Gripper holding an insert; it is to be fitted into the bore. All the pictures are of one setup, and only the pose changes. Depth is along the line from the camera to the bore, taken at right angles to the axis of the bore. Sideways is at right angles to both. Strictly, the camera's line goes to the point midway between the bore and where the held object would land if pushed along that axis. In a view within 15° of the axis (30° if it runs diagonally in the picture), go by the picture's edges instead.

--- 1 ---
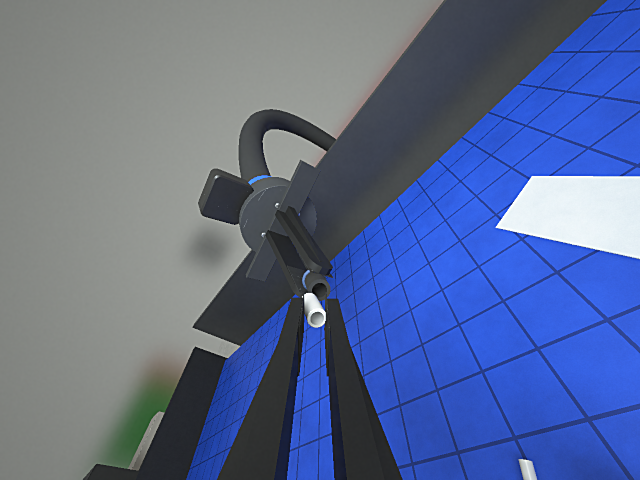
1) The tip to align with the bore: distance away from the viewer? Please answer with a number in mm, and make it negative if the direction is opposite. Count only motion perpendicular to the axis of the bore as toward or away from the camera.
+4

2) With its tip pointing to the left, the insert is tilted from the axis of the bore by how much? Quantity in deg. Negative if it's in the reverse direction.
+3

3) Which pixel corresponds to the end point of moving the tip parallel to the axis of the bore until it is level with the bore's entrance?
(305, 289)

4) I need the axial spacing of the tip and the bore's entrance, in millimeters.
20

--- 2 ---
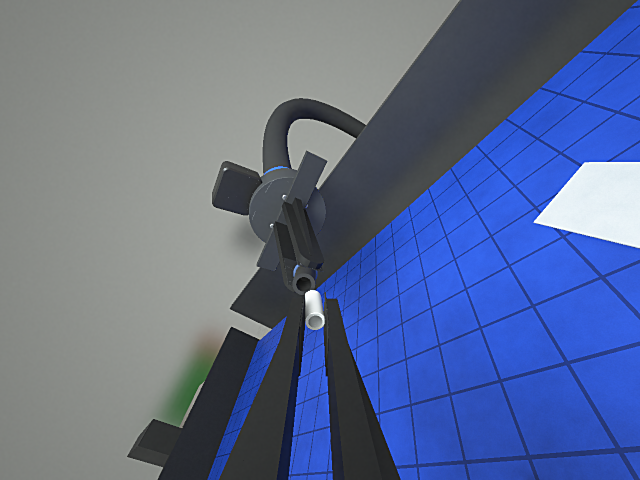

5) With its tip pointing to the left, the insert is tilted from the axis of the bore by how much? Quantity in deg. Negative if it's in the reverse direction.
+5

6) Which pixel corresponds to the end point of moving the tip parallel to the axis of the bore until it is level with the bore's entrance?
(313, 284)

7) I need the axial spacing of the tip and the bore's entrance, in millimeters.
21

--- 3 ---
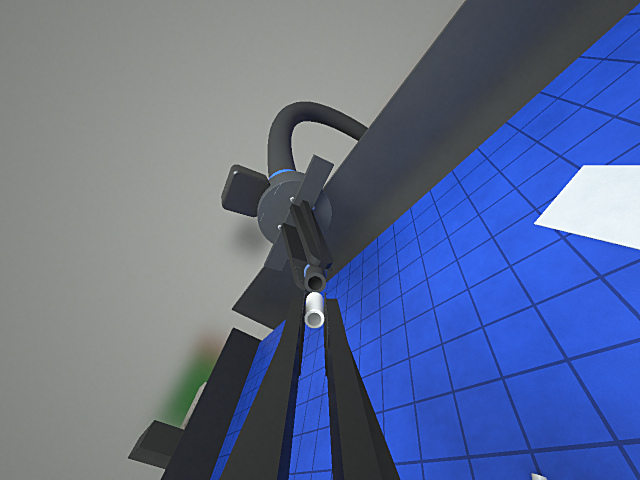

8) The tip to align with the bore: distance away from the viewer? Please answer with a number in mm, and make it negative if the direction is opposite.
0

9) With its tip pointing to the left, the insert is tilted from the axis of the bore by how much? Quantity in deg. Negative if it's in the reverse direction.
0

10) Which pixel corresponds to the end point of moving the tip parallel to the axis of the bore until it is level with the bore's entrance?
(315, 283)

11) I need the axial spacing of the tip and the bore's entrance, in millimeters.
28

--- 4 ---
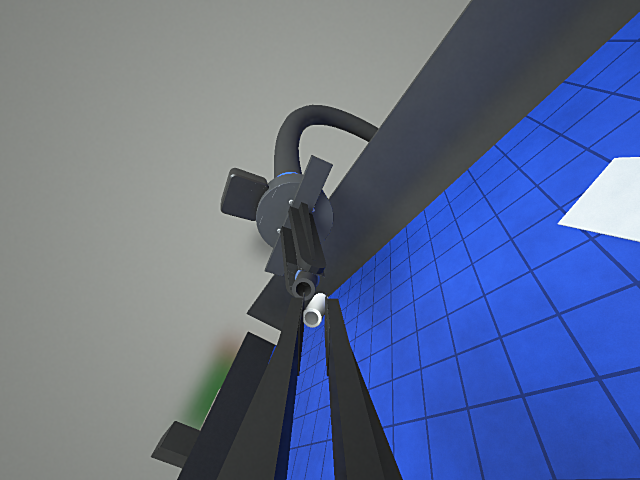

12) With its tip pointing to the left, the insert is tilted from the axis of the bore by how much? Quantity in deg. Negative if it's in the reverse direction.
-9

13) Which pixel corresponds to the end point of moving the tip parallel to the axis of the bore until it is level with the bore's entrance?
(322, 290)

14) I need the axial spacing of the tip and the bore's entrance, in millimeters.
17

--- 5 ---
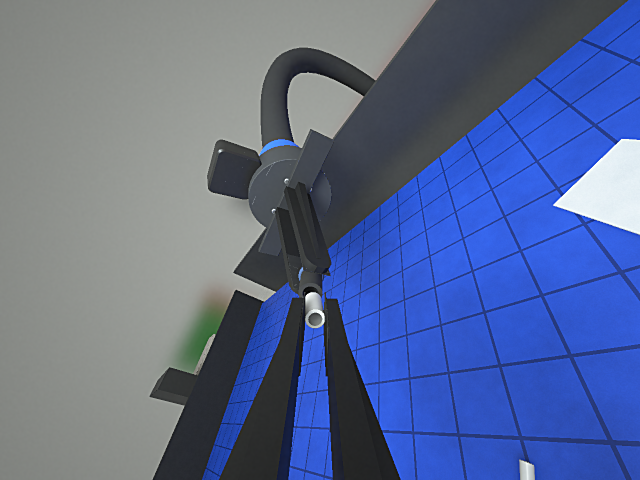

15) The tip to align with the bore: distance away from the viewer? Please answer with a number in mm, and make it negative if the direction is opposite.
+3

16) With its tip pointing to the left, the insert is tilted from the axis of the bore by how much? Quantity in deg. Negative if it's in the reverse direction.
+4

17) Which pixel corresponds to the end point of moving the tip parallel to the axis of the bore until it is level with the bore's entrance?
(313, 289)

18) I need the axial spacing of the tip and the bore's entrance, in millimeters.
11

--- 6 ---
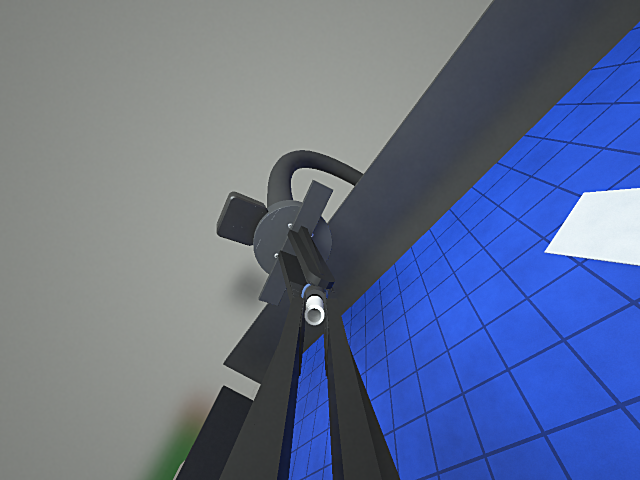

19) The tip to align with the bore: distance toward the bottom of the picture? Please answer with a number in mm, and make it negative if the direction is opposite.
0

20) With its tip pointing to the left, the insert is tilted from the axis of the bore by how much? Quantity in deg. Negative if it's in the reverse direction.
0

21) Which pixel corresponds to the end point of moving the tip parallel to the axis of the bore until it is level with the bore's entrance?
(314, 302)

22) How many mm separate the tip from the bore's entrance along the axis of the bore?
Can't tell exactly from nearly end-on: probably 0 to 12 mm. A look from the side would help.

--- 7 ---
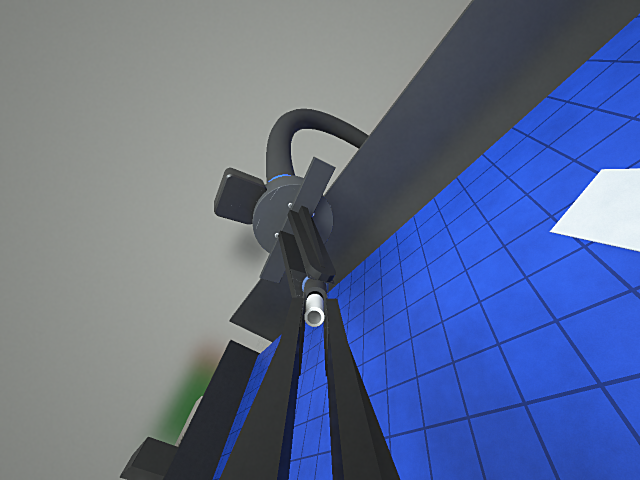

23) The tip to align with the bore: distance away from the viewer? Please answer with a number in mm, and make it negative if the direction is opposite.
0

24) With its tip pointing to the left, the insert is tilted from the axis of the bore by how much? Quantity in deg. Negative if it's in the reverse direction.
0

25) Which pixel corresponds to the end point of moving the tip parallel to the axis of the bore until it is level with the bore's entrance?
(315, 298)

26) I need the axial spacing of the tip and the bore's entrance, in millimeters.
5
